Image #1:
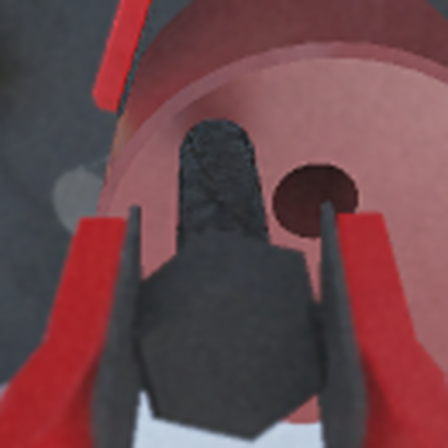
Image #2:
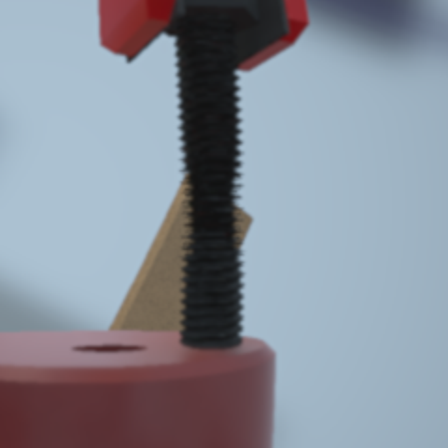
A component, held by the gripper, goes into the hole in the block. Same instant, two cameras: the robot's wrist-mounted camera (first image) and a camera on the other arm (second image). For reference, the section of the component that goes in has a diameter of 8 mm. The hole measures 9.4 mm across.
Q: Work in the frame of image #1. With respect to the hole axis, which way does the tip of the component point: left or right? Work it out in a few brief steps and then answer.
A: Tip at (216, 152)
30 mm back along its center line: (225, 267)
If it were straight, that would be at (211, 304)
The difference has a component of 16.7 px right
At about 12.58 px/mm, that's 16.7 / 12.58 = 1.3 mm
Its back end leans asin(1.3 / 30) = 2° that way, so its tip points left
Answer: Left

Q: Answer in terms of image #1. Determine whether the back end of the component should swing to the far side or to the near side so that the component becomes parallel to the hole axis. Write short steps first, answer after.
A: If it were straight, the component would be seen about 25° from end-on
It's seen about 18° from end-on
Its back end leans 25 - 18 = 7° to the near side, so its tip points to the far side
Answer: Far side

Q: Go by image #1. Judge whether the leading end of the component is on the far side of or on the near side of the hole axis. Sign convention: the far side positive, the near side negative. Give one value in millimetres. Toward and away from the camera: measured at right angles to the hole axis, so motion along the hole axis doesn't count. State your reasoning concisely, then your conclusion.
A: Image #1: tip at (216, 152), hole at (315, 201)
Image #2: tip at (211, 343), hole at (109, 348)
Let g be the gap along the axis, d the offset away from image #1's camera, and s the offset to the right in image #1
s ≈ -10.1 mm
In image #1 it looks -7.0 mm out along the axis: 0.47 g + 0.88 d + 0.08 s = -7.0
In image #2 it looks 0.3 mm out along the axis: 0.99 g + 0.09 d - 0.04 s = 0.3
Solving: g = 0.6 mm, d = -7.3 mm
Answer: -7.3

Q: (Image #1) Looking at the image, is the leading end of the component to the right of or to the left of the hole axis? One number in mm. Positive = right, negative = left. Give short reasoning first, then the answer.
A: Tip at (216, 152), hole at (315, 201)
Gap along the axis ≈ 0.6 mm
Pushed straight in, it lands at (216, 149)
Its miss has a component of 95.1 px left
Scale that way ≈ 9.42 px/mm
Offset = 95.1 / 9.42 = 10.1 mm
Answer: -10.1
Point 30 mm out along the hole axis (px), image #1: (338, 361)
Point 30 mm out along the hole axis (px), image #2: (105, 110)
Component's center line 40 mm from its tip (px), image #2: (203, 11)
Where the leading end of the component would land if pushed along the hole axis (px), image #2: (211, 348)

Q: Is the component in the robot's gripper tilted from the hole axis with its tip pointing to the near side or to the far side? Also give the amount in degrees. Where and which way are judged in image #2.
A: Far side, 7°
